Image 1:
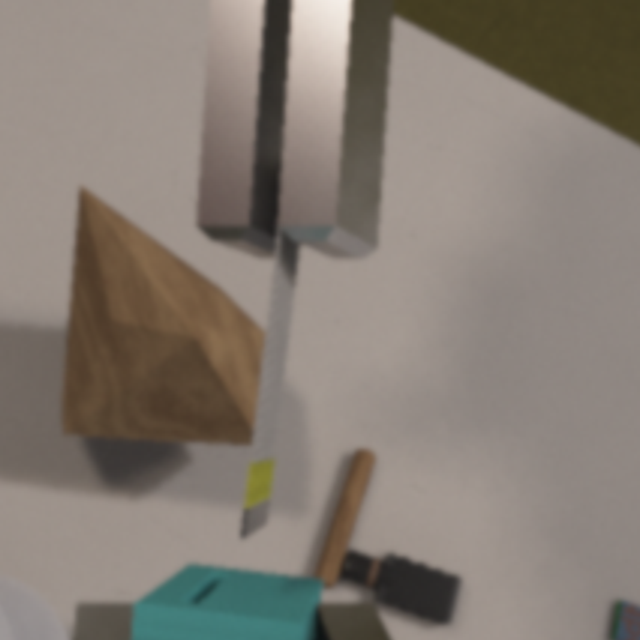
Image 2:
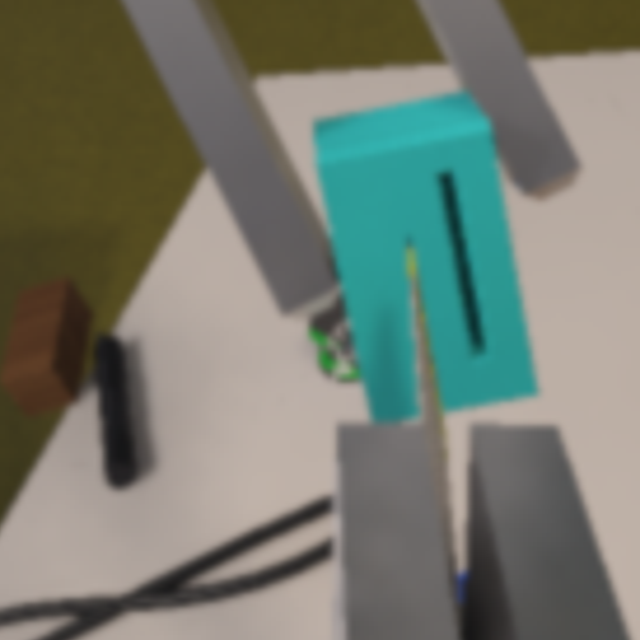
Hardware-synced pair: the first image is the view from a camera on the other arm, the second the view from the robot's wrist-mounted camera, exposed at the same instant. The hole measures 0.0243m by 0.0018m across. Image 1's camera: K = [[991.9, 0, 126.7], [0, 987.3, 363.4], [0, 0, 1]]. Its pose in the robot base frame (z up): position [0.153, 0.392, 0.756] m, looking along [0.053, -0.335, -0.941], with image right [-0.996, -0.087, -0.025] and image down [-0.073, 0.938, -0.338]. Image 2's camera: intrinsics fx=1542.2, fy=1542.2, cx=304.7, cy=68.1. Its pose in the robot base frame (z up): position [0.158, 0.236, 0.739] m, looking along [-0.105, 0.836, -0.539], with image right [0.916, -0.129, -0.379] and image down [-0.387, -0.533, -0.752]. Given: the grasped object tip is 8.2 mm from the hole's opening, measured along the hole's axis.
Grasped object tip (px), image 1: (254, 530)
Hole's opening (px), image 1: (206, 586)
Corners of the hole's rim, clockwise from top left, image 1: (182, 601), (215, 573), (227, 574), (196, 603)
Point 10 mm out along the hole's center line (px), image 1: (211, 515)
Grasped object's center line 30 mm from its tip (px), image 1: (280, 319)
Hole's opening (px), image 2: (464, 268)
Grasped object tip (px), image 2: (425, 326)
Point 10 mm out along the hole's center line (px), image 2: (473, 304)
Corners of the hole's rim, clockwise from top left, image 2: (438, 175), (453, 172), (488, 357), (473, 360)
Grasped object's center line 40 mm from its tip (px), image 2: (442, 531)
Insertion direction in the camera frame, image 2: [-0.01, -0.28, 0.96]
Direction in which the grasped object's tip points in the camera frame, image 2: [0.04, -0.30, 0.95]
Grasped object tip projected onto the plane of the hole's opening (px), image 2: (419, 295)
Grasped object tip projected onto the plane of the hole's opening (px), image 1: (250, 589)

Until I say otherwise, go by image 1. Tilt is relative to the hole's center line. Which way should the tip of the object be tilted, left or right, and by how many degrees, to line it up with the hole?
Right, 3 degrees

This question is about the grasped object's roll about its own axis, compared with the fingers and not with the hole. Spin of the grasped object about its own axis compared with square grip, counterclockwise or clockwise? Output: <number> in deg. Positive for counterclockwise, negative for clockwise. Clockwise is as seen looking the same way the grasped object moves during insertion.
11

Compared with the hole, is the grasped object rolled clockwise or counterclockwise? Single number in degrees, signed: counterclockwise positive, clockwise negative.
-1

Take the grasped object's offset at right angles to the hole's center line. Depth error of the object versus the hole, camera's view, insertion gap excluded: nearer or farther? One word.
farther

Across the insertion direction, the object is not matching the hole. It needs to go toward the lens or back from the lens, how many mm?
Toward the lens, 1.6 mm.
